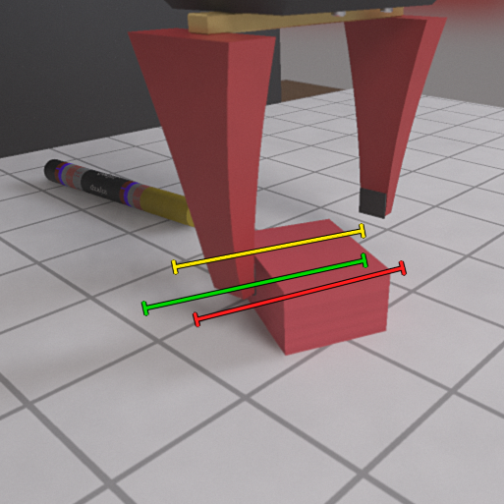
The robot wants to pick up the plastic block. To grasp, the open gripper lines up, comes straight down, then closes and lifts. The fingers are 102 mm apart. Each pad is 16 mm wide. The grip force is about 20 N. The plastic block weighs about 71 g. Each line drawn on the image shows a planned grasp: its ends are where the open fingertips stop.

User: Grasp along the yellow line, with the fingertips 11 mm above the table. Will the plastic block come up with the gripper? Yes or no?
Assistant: No
